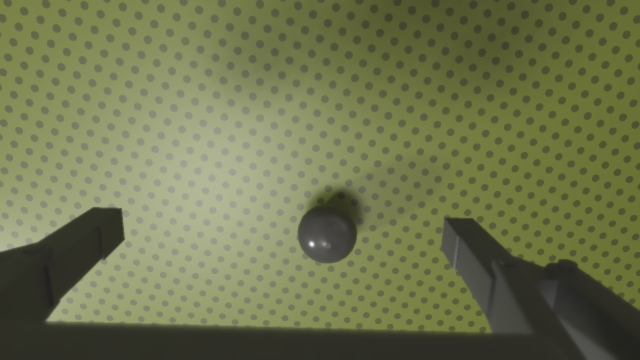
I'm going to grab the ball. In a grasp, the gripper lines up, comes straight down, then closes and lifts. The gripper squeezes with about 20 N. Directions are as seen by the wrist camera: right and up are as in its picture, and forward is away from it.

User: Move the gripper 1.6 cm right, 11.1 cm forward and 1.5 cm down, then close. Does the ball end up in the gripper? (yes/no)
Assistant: yes

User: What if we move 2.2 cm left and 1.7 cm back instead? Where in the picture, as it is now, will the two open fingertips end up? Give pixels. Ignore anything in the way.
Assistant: (26, 229) and (384, 239)

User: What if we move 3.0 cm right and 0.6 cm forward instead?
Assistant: (216, 222) and (523, 231)

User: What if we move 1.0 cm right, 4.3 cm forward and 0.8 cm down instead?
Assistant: (189, 232) and (439, 239)

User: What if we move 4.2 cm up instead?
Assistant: (122, 99) and (441, 109)

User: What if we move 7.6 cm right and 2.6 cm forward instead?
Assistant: (344, 217) and (616, 225)

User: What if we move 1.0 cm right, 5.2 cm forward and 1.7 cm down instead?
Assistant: (195, 251) and (433, 258)

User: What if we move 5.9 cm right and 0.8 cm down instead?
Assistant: (296, 247) and (614, 256)
